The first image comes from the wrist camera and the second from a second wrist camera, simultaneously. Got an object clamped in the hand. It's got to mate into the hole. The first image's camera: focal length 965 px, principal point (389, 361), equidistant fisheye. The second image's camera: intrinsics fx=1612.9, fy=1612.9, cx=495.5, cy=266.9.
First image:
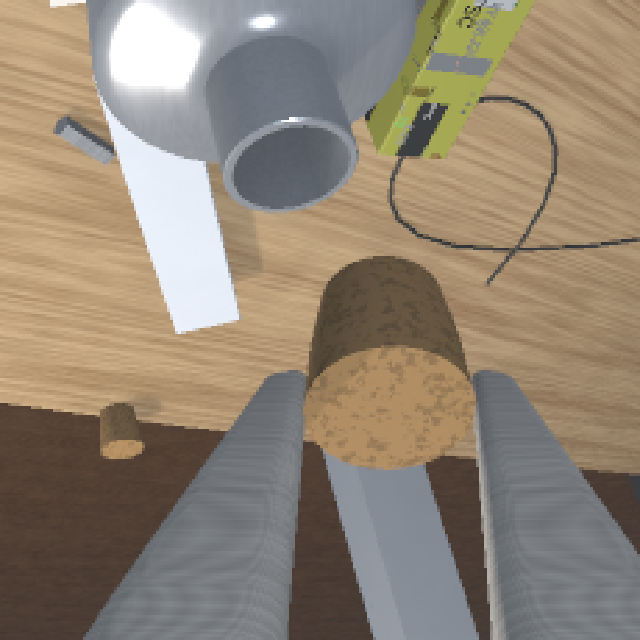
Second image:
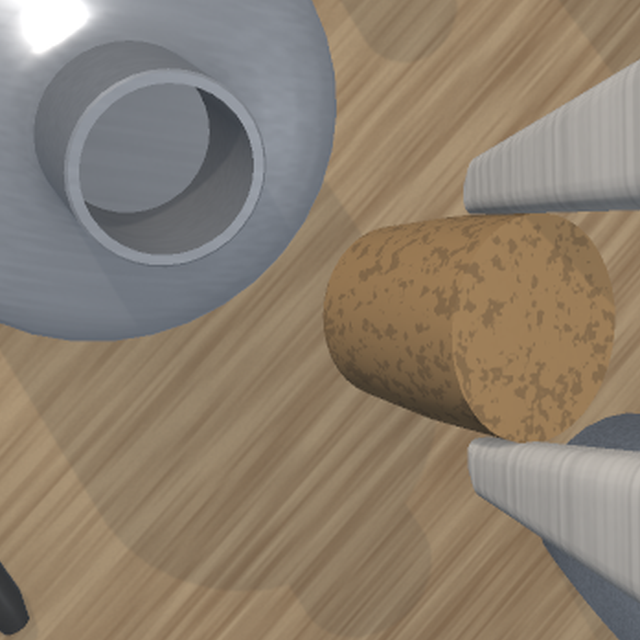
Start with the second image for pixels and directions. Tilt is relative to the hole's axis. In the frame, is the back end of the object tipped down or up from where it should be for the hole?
up
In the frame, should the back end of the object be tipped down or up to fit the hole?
down
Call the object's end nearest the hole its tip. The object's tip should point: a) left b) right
b
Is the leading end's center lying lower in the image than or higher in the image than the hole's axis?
lower
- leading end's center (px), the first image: (382, 306)
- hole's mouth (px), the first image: (291, 168)
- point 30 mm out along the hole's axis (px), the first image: (327, 292)
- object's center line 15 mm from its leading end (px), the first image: (386, 371)
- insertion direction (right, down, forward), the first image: [-0.26, -0.84, 0.48]
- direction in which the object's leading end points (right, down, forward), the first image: [-0.05, -0.66, 0.75]
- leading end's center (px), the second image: (390, 311)
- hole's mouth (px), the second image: (168, 170)
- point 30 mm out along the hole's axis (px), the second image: (229, 227)
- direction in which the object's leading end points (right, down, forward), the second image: [-0.69, -0.05, 0.72]
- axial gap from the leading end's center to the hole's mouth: 45 mm
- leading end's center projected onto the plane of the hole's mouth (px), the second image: (275, 214)
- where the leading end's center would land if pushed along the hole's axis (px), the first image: (318, 108)
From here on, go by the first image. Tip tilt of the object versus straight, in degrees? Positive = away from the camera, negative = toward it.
+20°
